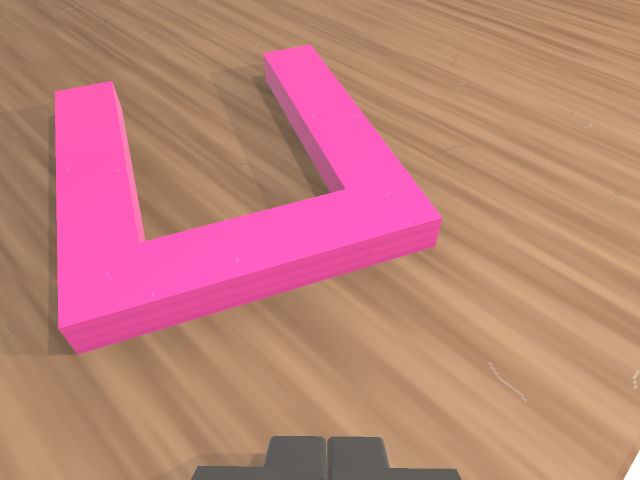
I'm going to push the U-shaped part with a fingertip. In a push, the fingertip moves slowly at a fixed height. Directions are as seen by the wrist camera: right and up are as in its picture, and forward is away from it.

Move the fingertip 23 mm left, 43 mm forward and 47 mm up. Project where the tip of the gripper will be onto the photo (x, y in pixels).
(251, 249)

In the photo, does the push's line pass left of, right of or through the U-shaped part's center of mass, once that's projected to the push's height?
Through it

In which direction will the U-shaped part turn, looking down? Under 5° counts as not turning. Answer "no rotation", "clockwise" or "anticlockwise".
no rotation

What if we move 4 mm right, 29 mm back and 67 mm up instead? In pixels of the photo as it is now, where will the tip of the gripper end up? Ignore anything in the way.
(352, 141)

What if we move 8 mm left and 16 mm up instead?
(291, 386)

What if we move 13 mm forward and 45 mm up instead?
(325, 260)

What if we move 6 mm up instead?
(326, 428)
